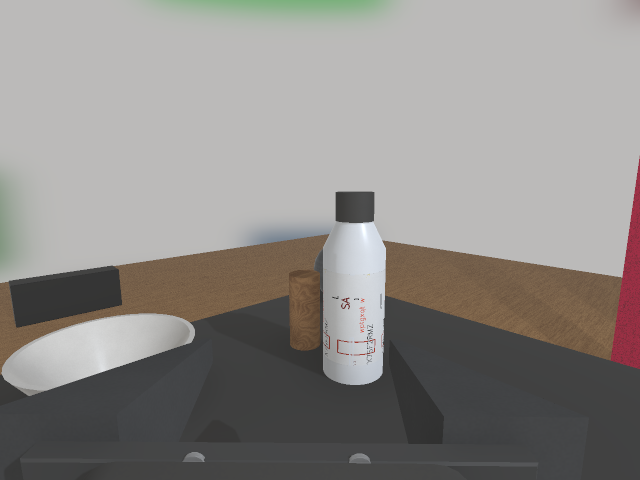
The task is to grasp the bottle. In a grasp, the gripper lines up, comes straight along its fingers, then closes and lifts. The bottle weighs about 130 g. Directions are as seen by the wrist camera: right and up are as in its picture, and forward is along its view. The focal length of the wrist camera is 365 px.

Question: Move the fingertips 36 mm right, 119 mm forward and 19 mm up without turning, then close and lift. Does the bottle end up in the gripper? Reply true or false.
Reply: true

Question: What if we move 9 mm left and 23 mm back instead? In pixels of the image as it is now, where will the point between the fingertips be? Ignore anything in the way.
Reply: [269, 371]

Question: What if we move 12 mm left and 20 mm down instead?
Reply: [269, 399]
